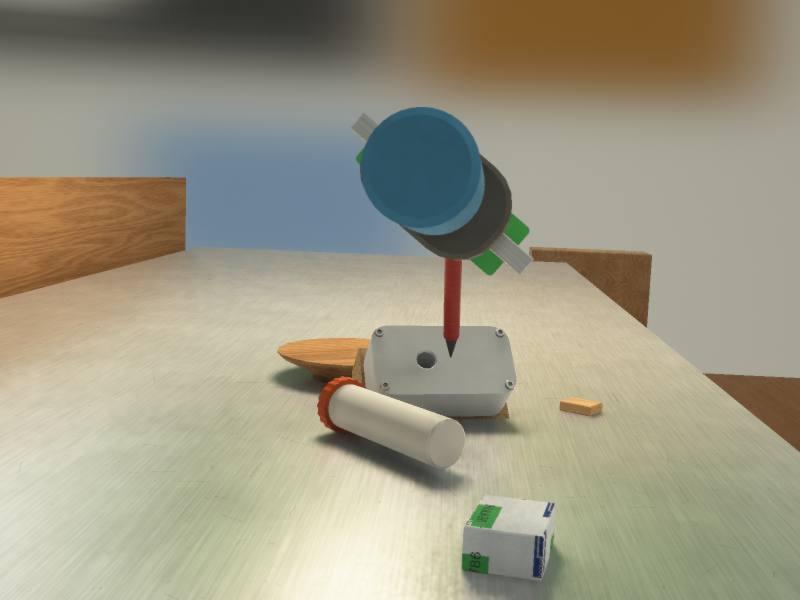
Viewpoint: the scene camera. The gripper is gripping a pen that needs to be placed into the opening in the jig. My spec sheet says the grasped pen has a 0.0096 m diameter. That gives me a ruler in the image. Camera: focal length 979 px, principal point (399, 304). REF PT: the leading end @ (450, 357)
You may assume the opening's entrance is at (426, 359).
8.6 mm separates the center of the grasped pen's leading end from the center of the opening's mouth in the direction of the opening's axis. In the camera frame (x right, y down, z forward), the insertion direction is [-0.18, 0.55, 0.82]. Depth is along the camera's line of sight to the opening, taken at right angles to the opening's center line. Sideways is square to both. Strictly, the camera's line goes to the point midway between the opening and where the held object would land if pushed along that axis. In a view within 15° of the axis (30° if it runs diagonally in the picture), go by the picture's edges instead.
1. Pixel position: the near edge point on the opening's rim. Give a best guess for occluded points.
(423, 366)
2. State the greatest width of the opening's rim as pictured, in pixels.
19
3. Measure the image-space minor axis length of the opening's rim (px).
16
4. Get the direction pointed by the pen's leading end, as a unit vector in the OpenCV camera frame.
[0.02, 0.66, 0.75]
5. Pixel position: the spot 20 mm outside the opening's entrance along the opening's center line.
(433, 342)
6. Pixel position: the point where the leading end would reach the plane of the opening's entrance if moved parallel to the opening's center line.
(447, 364)
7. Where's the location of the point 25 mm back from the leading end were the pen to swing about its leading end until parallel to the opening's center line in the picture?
(460, 335)
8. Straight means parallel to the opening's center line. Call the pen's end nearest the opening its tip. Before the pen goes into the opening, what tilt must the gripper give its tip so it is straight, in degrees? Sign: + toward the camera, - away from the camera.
-3°
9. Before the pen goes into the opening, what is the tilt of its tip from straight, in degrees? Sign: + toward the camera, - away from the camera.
+3°
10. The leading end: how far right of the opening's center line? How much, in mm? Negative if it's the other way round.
13.1
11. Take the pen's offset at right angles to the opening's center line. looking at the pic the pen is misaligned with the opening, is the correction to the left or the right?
to the left
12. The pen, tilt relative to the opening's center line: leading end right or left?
right
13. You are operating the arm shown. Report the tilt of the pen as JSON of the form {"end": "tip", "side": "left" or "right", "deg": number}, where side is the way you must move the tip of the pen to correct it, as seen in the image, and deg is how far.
{"end": "tip", "side": "left", "deg": 14}
